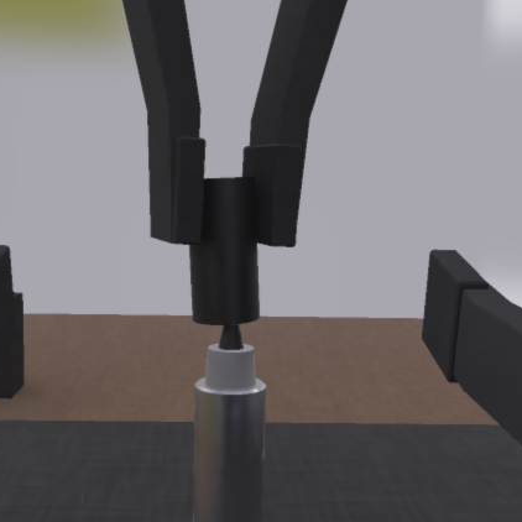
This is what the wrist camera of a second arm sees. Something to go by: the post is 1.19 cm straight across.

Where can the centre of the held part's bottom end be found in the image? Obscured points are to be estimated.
(226, 319)
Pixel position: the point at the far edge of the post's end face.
(231, 322)
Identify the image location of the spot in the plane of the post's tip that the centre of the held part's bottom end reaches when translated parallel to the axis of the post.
(226, 323)
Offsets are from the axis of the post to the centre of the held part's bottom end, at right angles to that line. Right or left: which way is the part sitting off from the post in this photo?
left
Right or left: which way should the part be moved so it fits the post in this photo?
right
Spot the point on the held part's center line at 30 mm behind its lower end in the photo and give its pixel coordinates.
(220, 189)
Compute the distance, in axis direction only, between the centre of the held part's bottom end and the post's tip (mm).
1.0 mm
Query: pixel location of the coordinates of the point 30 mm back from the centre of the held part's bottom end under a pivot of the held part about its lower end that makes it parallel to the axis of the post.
(228, 188)
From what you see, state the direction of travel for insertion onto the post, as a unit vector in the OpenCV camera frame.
[-0.02, 0.99, 0.12]
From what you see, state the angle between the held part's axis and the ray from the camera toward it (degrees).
79.8°
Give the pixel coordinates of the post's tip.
(231, 323)
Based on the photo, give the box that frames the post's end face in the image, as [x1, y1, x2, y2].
[223, 322, 239, 325]
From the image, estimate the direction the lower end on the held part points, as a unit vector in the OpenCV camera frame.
[0.04, 0.99, 0.12]
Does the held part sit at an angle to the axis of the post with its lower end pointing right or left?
right
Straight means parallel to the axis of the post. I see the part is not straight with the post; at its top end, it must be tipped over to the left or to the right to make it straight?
It must be tipped to the right.
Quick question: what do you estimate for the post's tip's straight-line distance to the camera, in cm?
18.3 cm
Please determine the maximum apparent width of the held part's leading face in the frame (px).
67 px
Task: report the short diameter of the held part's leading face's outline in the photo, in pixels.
12 px
